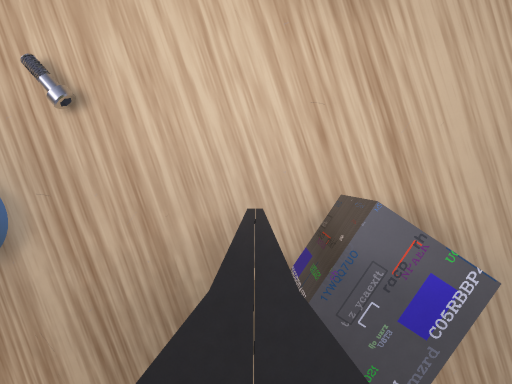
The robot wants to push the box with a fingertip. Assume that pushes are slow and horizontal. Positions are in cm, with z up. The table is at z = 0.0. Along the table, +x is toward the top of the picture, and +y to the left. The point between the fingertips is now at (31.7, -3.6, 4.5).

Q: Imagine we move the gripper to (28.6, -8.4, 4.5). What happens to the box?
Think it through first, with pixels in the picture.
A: The push goes from (255, 214) to (361, 282).
In the picture, it goes mostly right.
The center of mass is at (370, 286). Projected to the push's height, it's at (386, 301).
The push's line passes through the center of mass.
Pushing right, through the center of mass, slides it with almost no turn.
Answer: It slides along with almost no turn.

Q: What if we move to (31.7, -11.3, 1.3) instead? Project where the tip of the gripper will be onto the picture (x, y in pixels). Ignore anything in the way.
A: (395, 207)
